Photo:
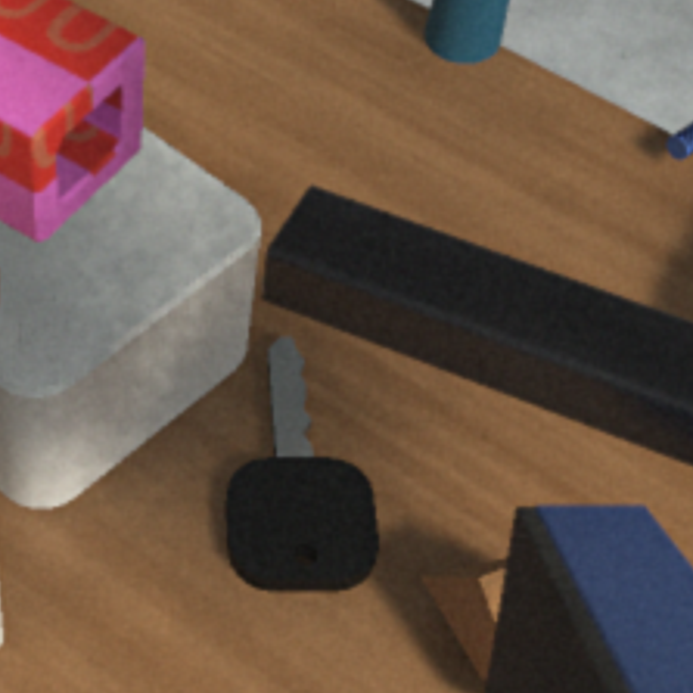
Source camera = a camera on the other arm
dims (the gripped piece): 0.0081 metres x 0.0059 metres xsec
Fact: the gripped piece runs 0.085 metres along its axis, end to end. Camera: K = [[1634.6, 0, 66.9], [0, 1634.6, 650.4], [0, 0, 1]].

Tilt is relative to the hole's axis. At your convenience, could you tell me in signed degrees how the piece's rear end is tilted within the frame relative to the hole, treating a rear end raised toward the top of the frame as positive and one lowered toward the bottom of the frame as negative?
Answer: +8°
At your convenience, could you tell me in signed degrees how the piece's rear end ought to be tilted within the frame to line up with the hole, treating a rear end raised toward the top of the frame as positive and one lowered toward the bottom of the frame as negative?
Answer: -8°
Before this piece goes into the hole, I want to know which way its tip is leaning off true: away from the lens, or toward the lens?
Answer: Toward the lens
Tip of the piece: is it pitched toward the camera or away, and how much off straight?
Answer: Toward, 4°
